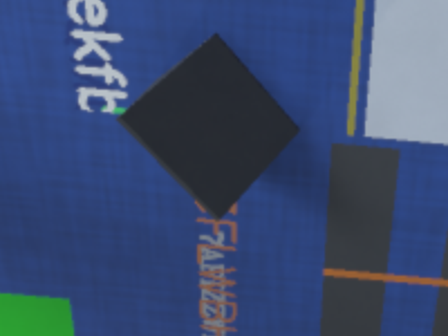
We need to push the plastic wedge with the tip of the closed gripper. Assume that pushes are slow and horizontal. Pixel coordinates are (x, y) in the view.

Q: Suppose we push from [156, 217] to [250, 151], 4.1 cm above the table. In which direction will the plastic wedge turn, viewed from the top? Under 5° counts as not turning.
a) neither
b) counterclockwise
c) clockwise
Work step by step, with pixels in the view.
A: In the view, it goes mostly right.
The center of mass is at [212, 124]. Projected to the push's height, it's at [195, 149].
The push's line passes below the center of mass.
Pushing right, below the center of mass, turns it counterclockwise.
Answer: b
